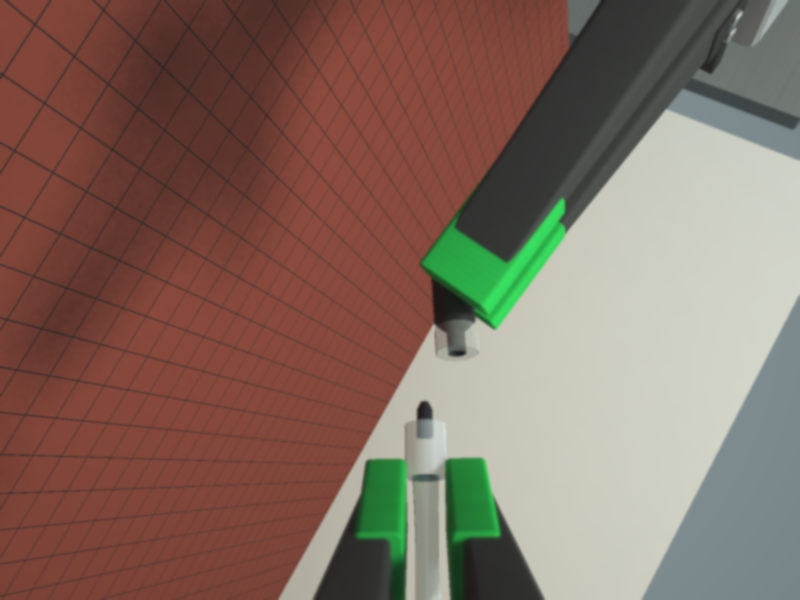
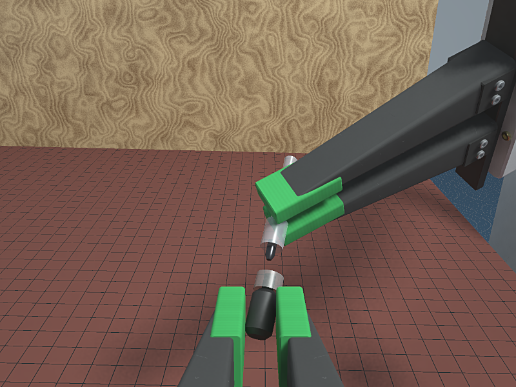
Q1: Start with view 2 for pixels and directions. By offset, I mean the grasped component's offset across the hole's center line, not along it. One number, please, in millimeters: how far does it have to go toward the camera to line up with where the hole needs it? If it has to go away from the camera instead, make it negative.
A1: +9 mm
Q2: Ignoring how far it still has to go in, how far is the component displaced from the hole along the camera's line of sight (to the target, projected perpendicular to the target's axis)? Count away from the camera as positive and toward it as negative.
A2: +9 mm
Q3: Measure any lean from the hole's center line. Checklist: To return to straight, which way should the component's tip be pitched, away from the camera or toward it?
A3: The tip should be pitched 2° away from the camera.
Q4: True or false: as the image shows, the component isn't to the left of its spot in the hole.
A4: False
